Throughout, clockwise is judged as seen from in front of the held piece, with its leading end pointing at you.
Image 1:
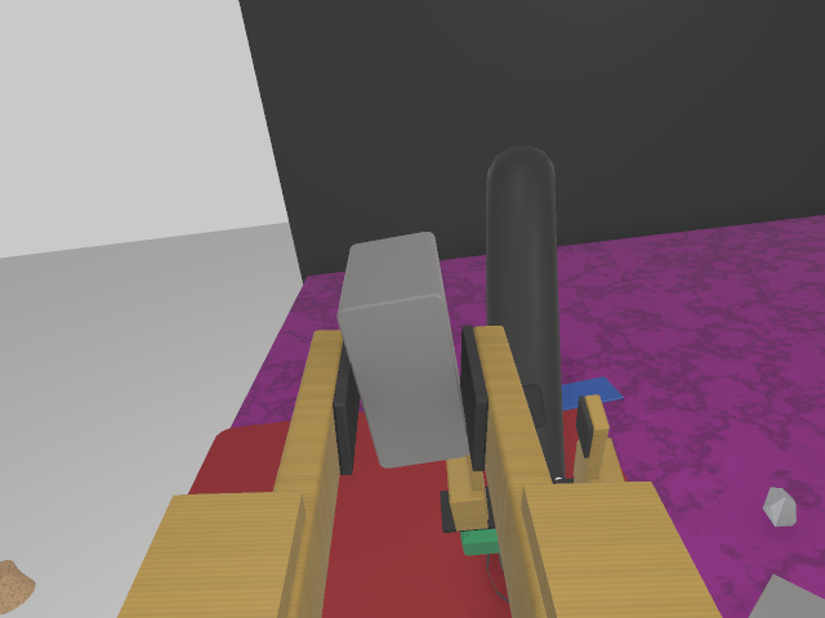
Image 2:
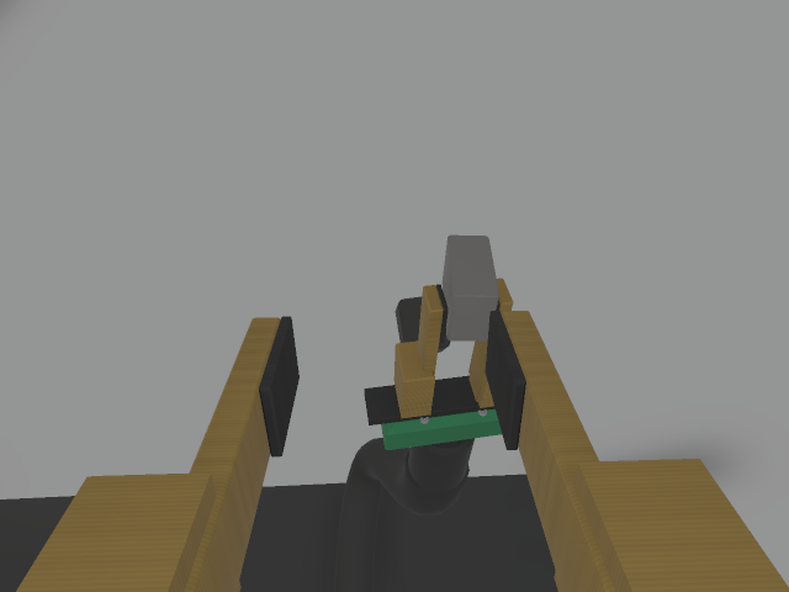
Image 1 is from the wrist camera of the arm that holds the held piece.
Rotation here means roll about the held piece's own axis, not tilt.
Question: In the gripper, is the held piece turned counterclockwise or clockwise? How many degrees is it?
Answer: clockwise, 9 deg
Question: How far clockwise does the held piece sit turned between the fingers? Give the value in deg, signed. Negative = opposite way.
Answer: 9
